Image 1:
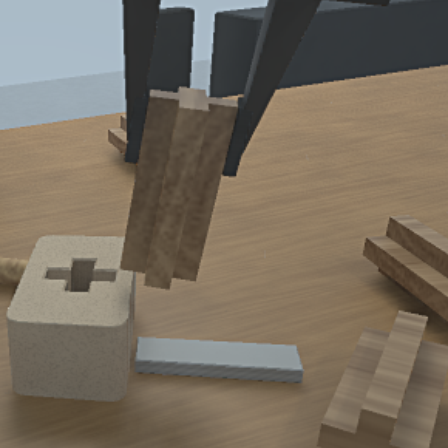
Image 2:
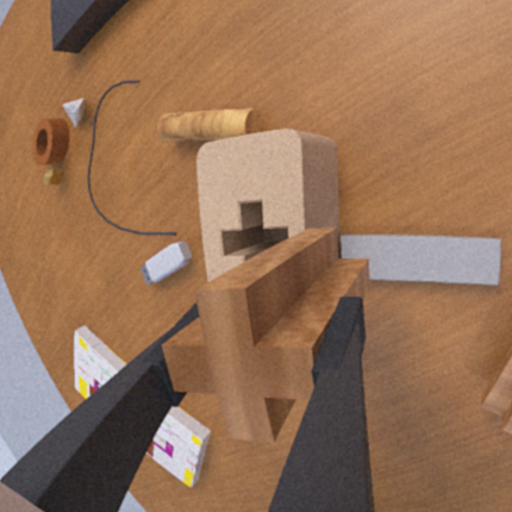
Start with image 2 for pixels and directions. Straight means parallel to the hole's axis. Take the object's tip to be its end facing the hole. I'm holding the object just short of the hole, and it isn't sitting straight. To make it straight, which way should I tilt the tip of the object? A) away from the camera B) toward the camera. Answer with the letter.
B

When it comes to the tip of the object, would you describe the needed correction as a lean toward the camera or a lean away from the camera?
Toward

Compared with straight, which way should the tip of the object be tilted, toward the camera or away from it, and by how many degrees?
Toward the camera, 7°

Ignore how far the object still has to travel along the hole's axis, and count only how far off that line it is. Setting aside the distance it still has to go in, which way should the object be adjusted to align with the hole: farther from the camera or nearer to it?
Farther

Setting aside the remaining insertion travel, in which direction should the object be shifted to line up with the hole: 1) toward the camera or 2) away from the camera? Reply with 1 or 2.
2

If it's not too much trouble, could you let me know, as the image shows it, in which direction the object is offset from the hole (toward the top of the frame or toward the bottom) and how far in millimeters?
Toward the bottom of the frame, 24 mm

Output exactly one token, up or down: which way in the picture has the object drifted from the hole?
down

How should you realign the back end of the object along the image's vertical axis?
Tilt it up

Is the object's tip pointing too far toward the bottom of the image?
No
